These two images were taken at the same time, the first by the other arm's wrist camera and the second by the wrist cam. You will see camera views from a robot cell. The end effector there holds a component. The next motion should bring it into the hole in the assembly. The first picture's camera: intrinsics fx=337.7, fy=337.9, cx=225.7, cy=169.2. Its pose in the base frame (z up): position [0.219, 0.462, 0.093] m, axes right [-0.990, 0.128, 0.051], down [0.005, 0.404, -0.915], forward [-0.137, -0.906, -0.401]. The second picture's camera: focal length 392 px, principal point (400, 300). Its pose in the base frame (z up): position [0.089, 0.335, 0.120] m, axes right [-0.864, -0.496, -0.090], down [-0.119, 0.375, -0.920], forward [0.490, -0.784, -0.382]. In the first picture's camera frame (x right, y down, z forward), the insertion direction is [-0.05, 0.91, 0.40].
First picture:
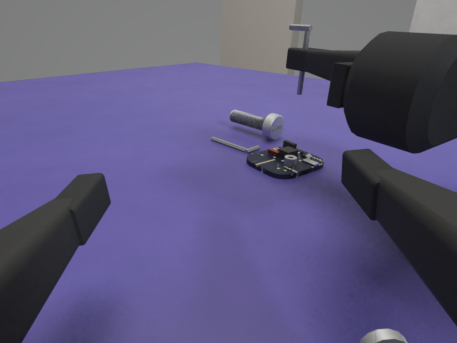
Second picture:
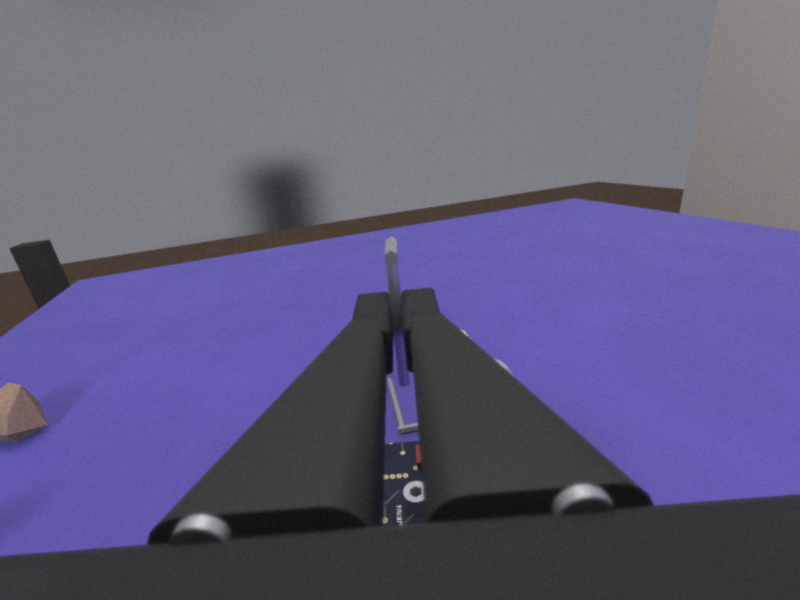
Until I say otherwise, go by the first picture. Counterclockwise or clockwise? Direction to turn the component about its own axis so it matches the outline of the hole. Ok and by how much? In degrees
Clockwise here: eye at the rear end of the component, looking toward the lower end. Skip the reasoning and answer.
0.0°
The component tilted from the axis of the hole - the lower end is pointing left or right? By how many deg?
right, 0.2°
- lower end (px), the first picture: (299, 94)
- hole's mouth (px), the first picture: (290, 157)
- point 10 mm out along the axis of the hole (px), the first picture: (292, 143)
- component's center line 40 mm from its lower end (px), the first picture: (308, 26)
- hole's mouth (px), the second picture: (415, 491)
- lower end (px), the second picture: (404, 383)
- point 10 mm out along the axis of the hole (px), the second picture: (413, 468)
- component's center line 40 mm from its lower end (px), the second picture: (391, 253)
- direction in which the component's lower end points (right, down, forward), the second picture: [0.09, 0.92, 0.38]
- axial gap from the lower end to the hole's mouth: 43 mm
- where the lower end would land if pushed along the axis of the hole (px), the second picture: (415, 491)
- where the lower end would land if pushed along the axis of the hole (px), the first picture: (290, 157)
